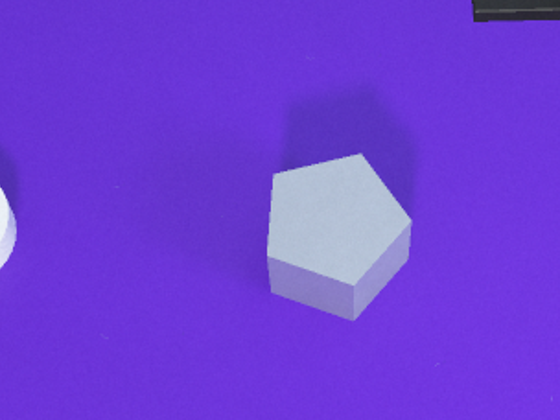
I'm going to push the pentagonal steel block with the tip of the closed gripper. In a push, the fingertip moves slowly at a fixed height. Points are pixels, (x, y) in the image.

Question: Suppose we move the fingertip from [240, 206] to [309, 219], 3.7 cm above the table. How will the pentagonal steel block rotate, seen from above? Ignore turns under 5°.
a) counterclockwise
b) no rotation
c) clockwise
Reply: b
